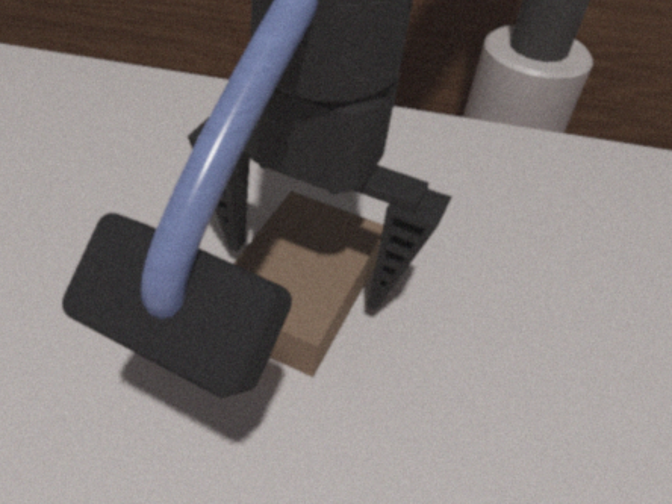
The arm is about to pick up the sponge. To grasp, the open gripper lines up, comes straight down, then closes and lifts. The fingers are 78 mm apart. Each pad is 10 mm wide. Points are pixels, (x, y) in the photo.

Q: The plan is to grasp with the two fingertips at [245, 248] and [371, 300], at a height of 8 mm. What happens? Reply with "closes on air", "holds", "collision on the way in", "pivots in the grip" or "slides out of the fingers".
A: holds
